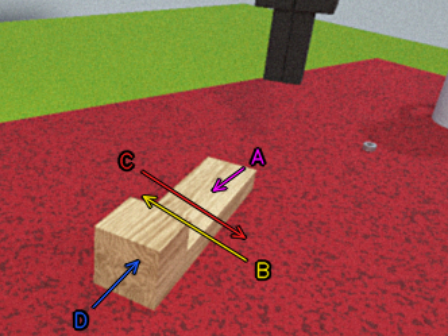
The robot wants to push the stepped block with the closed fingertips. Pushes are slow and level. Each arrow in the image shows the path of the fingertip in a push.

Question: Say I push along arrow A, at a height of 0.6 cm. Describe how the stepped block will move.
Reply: It slides along with almost no turn.
